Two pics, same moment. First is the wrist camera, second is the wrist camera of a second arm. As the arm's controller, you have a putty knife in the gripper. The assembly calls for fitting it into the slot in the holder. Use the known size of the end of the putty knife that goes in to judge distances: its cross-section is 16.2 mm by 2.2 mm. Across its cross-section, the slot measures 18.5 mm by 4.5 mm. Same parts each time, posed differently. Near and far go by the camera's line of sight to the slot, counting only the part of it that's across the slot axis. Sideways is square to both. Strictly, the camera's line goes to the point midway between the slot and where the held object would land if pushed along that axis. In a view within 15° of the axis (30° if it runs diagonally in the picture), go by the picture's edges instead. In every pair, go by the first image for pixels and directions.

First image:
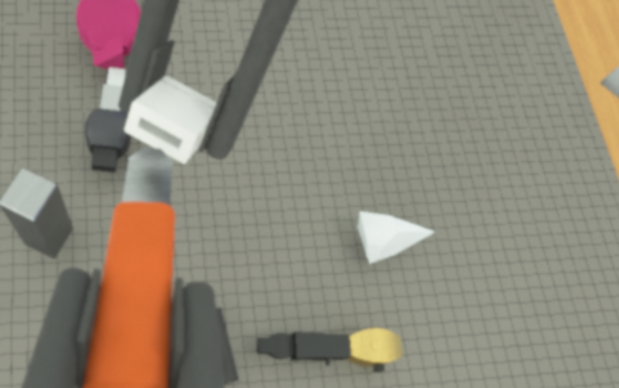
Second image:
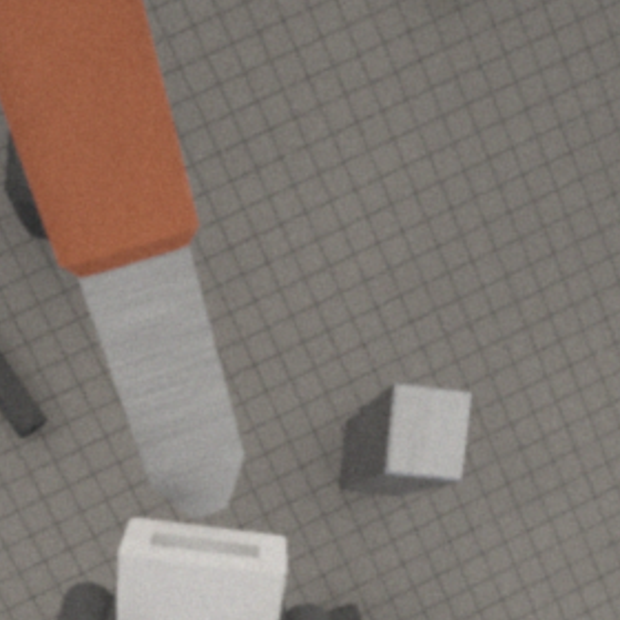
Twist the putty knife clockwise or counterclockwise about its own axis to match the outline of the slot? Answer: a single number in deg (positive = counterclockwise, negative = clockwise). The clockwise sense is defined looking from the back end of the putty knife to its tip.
-17
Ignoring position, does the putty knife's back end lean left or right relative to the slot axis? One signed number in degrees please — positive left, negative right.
-19
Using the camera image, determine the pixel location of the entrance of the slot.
(159, 133)
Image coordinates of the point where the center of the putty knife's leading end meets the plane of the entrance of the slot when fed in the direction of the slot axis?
(155, 145)

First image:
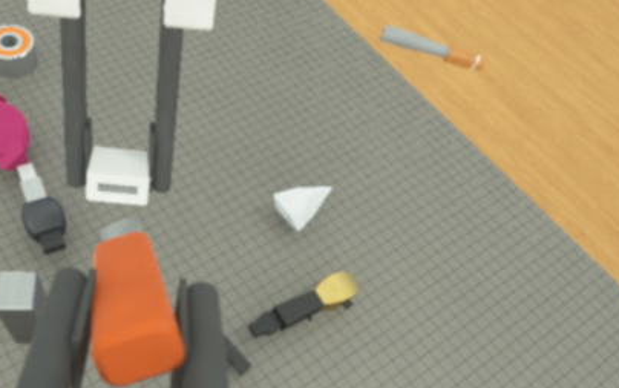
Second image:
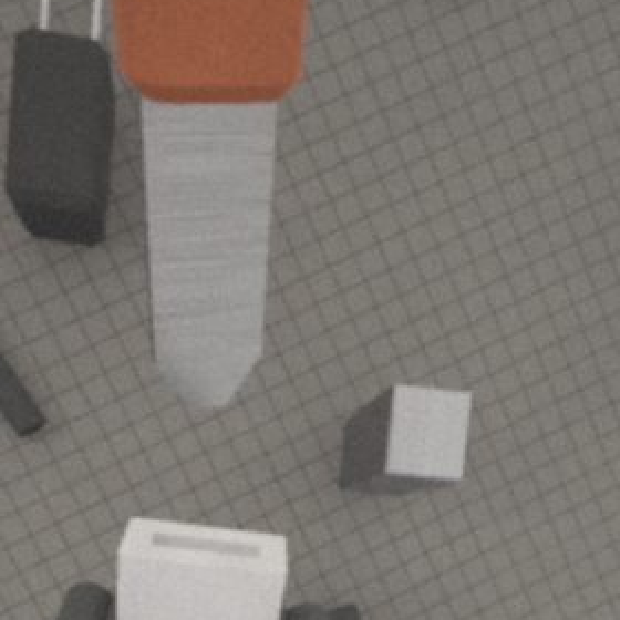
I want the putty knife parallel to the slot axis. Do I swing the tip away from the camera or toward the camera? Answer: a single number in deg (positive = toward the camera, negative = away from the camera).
+13
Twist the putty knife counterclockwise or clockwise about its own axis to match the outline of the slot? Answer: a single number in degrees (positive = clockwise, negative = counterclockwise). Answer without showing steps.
+22
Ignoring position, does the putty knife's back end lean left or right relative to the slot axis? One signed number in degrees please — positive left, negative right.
-3
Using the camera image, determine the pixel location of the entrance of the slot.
(117, 188)
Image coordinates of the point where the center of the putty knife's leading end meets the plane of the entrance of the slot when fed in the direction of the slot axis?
(121, 198)

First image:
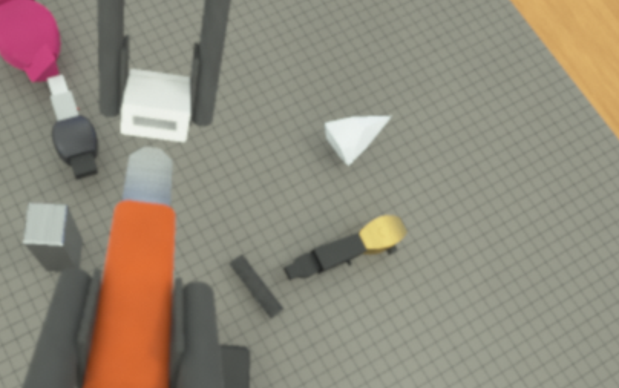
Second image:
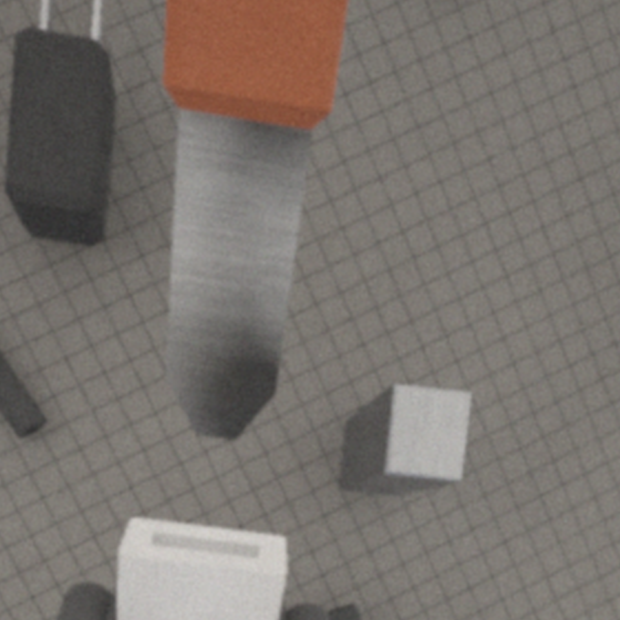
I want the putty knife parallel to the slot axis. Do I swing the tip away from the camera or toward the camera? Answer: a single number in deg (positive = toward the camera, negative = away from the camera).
0
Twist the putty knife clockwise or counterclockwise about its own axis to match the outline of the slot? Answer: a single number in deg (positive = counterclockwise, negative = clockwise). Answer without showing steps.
0
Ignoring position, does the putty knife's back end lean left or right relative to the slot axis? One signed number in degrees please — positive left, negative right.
0
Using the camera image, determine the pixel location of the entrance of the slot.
(154, 123)
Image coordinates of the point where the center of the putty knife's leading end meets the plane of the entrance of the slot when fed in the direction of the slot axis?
(154, 123)

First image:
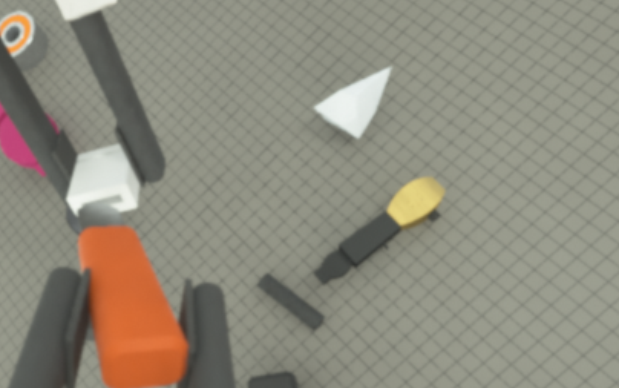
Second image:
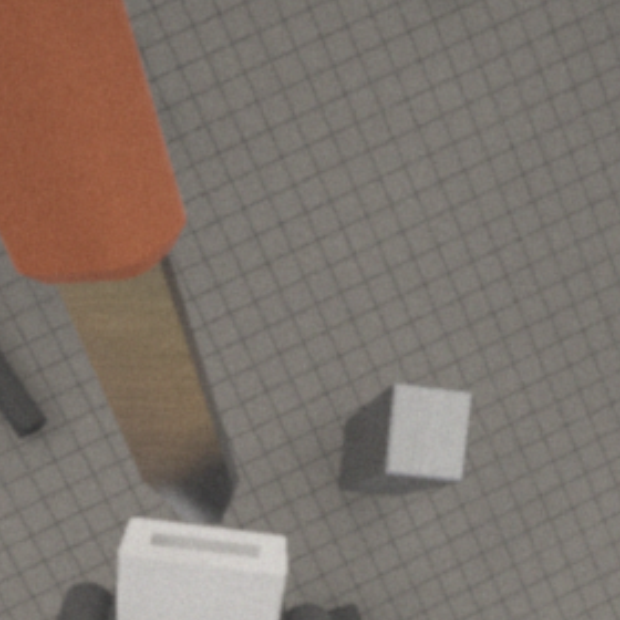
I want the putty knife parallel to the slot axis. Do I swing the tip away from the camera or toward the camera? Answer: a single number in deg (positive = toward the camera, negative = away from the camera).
+23
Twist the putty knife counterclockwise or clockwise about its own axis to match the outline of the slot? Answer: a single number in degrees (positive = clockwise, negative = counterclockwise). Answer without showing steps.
-24
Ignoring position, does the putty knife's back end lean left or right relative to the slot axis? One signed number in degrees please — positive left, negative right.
-10
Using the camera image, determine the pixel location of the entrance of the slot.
(102, 202)
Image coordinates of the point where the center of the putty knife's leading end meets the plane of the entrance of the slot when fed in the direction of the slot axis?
(97, 193)

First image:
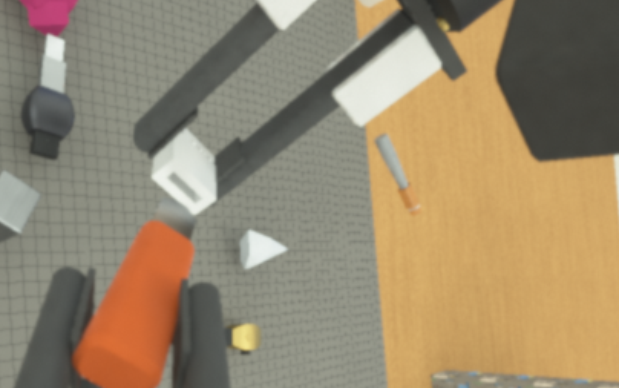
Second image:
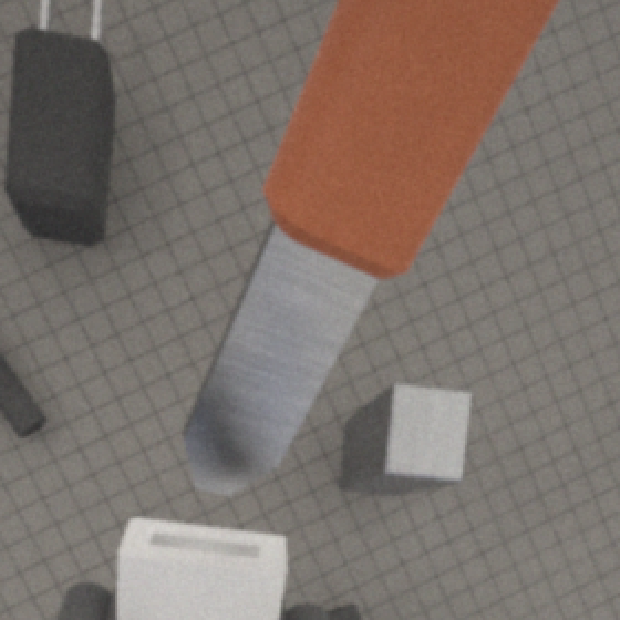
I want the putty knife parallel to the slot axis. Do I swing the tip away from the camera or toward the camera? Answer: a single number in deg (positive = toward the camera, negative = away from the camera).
+18
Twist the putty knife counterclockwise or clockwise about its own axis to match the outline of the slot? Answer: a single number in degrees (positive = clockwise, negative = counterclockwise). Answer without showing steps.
+16
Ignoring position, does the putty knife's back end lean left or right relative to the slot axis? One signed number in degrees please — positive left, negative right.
+7
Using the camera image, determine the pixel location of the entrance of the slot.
(184, 188)
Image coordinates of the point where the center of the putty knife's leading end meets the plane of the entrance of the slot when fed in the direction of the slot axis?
(181, 190)
